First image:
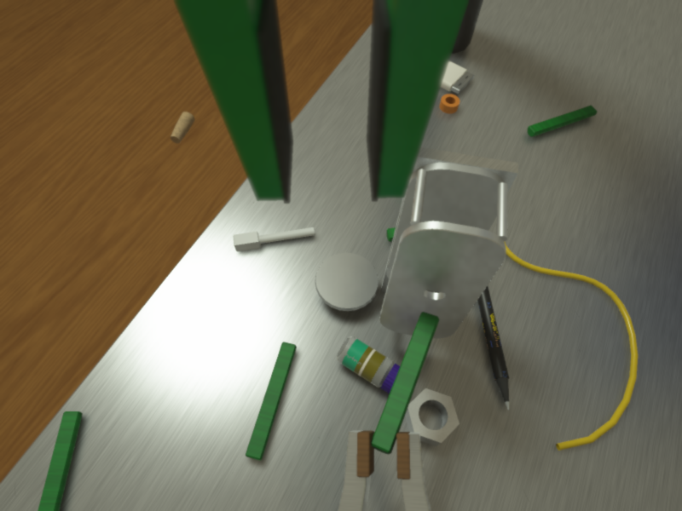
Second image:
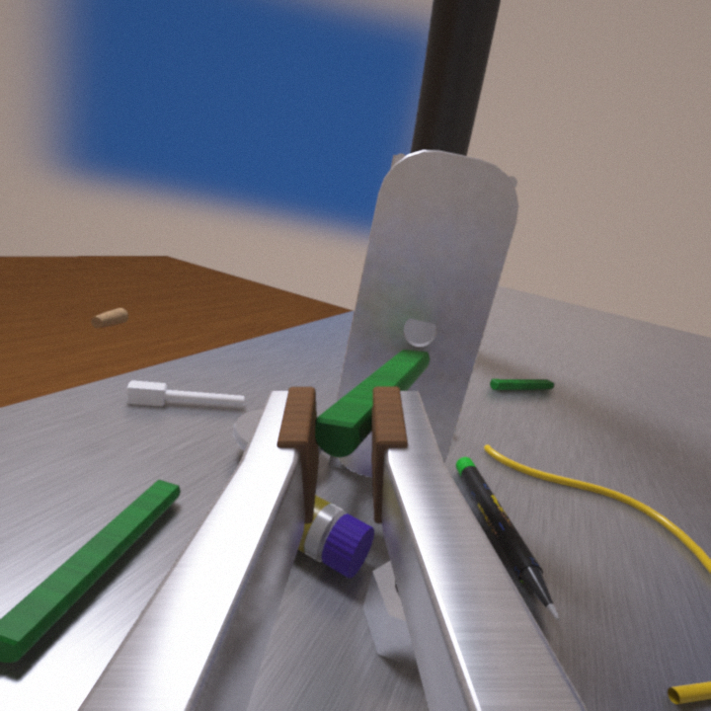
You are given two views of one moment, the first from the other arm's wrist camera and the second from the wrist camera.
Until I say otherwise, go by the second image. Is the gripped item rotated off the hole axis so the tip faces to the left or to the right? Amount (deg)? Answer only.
13° right

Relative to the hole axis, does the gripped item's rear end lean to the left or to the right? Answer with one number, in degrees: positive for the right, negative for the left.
-13

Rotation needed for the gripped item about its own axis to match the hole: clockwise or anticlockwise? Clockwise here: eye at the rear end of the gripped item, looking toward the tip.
Clockwise

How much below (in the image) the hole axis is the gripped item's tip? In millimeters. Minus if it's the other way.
8.8

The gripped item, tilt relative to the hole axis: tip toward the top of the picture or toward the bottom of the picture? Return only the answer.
Down
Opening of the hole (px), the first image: (434, 294)
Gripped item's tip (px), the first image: (430, 315)
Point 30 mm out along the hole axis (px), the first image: (429, 341)
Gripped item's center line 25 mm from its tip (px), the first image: (416, 352)
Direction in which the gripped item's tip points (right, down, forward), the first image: [0.40, -0.78, 0.47]
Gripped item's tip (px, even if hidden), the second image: (415, 358)
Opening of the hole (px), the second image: (419, 330)
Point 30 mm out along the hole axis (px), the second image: (420, 350)
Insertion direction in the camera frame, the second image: [0.12, -0.27, 0.95]
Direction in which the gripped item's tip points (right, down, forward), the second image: [0.34, -0.21, 0.92]
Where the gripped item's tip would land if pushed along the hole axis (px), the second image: (415, 351)
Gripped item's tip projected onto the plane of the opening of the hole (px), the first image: (431, 300)

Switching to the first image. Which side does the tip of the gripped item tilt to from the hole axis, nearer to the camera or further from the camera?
Further

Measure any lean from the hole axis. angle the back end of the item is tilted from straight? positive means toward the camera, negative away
+2°
